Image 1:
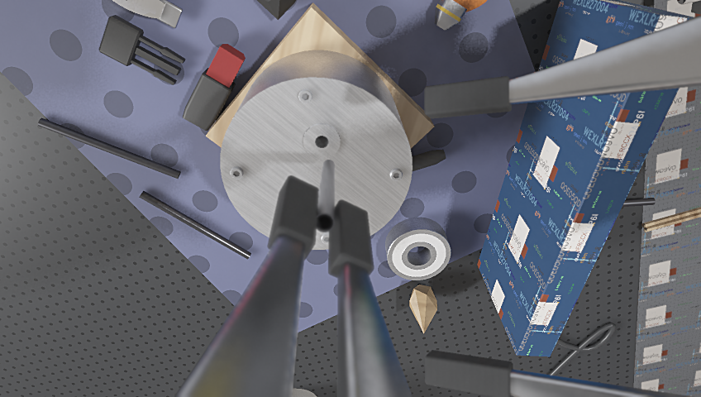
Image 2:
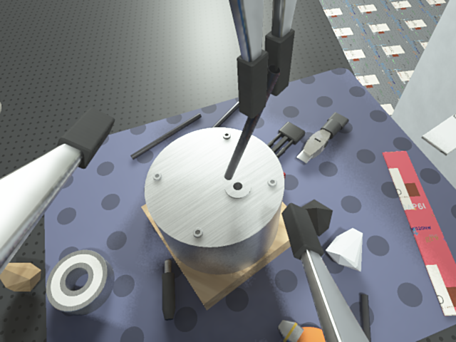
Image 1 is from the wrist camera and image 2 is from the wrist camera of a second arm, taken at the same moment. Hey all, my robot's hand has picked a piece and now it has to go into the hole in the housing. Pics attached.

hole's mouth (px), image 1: (321, 141)
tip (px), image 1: (328, 165)
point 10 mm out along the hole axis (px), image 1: (321, 150)
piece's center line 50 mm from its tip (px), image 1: (326, 191)
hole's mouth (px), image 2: (237, 186)
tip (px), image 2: (228, 176)
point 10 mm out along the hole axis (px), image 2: (237, 177)
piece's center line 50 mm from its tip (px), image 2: (250, 124)
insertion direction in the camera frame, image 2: [0.06, 0.56, 0.82]
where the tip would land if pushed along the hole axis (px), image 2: (229, 189)
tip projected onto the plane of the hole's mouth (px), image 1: (329, 151)

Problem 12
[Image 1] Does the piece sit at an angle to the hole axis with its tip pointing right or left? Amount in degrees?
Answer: right, 1 deg

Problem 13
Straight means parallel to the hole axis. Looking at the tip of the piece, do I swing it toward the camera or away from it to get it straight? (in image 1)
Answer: Toward

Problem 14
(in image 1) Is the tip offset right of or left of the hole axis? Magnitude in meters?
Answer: right, 0.0036 m

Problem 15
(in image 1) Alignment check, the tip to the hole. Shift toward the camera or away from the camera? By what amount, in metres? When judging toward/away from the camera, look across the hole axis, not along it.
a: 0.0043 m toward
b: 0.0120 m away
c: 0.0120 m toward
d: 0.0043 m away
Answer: a

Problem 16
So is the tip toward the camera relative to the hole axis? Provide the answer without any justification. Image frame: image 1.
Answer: no
